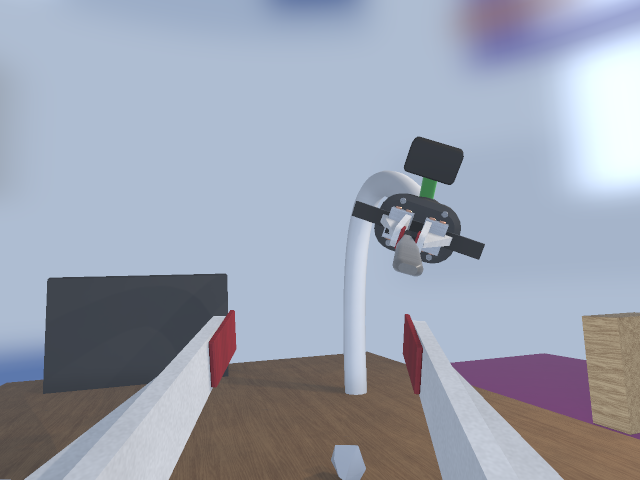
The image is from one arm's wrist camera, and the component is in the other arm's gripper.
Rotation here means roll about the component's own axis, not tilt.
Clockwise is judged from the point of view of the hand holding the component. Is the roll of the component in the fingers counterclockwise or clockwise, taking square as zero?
Clockwise
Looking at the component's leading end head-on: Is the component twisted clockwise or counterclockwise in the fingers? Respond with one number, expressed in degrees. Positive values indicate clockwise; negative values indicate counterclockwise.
-4
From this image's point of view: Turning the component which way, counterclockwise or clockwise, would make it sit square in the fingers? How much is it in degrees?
Clockwise, 4°
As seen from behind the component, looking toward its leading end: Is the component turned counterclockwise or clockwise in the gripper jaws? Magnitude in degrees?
Clockwise, 4°
